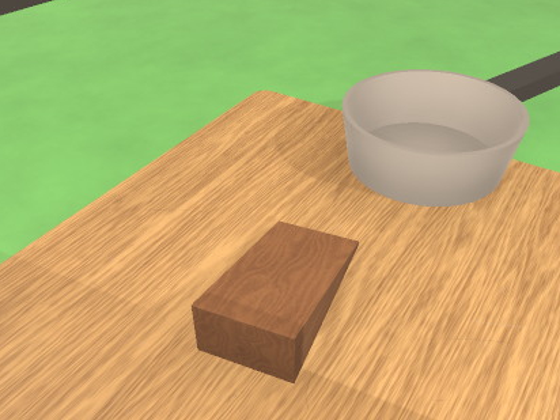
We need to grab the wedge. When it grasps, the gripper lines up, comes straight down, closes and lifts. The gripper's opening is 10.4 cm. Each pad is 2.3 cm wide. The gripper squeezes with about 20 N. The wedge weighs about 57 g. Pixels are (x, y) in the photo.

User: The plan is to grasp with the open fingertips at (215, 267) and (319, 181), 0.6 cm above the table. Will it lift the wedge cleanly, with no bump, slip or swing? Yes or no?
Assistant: No
